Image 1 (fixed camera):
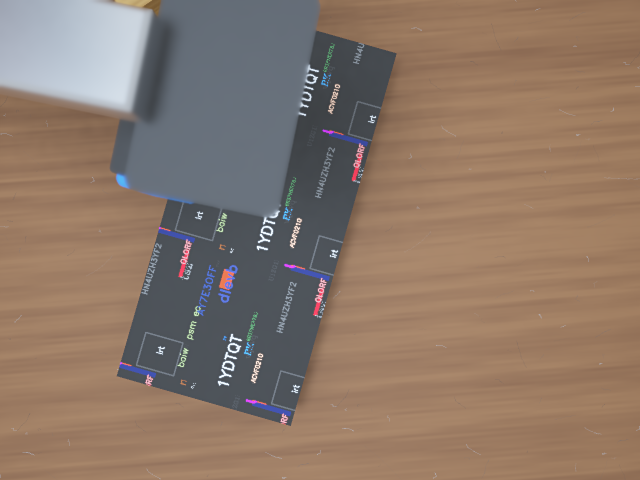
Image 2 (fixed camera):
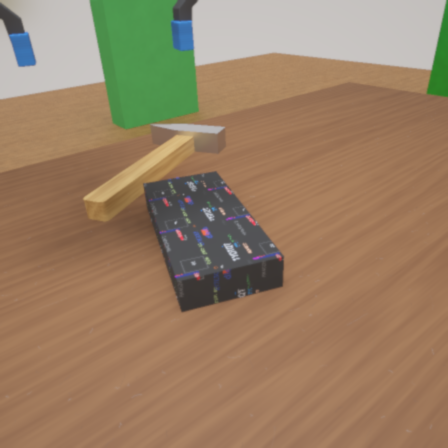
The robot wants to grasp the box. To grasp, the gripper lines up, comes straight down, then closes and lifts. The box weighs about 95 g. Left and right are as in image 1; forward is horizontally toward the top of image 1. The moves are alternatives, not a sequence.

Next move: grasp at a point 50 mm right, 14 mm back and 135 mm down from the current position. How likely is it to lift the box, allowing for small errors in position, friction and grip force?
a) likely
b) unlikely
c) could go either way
c

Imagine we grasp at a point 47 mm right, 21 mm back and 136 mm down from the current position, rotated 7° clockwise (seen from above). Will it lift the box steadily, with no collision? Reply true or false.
true

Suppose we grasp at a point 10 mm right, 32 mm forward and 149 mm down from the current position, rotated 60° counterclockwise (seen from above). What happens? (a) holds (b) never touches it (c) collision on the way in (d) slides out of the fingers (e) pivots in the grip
c

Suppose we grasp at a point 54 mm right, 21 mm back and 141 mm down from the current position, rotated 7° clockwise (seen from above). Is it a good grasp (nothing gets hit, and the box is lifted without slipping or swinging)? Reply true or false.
true

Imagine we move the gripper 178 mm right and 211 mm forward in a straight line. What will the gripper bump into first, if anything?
Nothing

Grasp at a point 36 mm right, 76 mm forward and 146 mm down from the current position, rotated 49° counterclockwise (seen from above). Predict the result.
A finger catches its edge, and pushes it aside.

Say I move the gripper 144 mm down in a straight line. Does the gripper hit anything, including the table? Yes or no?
Yes

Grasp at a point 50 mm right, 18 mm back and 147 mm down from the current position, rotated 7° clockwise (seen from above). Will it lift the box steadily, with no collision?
Yes

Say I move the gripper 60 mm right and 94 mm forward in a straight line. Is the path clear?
Yes.

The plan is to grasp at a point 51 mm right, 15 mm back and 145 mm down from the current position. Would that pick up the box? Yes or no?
Yes
